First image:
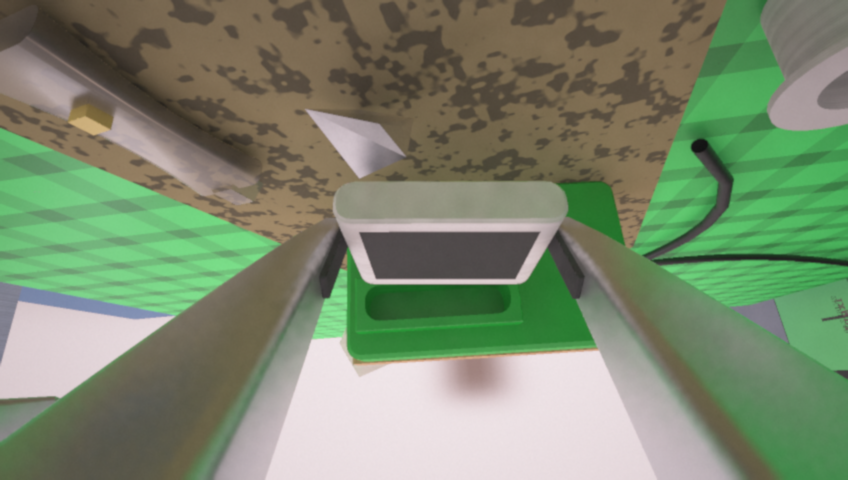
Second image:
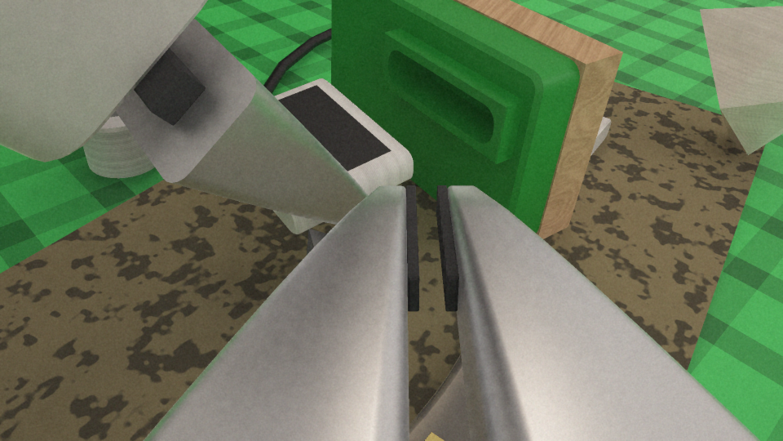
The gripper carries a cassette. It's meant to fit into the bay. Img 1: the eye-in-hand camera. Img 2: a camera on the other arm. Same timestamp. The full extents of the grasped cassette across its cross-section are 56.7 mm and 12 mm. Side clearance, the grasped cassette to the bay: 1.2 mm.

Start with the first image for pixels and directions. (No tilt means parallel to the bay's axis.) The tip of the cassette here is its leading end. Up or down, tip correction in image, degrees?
Up 7°
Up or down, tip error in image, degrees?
Down 7°
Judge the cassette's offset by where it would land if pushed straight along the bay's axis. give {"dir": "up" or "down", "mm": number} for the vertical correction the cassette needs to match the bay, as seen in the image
{"dir": "down", "mm": 5.0}
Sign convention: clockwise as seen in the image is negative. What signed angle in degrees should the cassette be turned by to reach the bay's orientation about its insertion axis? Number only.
4
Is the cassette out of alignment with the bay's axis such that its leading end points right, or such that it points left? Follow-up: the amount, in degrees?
0 deg
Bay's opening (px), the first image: (437, 299)
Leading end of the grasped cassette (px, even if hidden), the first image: (444, 267)
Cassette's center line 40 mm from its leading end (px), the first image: (449, 207)
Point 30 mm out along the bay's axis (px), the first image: (439, 282)
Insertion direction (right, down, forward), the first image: [0.01, 0.33, 0.94]
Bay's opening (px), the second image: (436, 94)
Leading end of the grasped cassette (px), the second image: (364, 125)
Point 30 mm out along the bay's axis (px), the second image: (368, 115)
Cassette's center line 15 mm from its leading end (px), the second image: (327, 141)
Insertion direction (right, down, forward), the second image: [0.80, -0.33, 0.49]
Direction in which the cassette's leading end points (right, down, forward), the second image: [0.81, -0.42, 0.41]
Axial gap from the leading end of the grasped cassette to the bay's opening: 29.8 mm
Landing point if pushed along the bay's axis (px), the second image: (431, 104)
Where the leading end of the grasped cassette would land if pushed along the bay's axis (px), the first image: (441, 287)
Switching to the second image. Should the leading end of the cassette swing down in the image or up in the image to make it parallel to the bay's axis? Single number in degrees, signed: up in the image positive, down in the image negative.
-6
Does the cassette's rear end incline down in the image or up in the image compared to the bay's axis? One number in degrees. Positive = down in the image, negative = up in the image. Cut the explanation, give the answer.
6
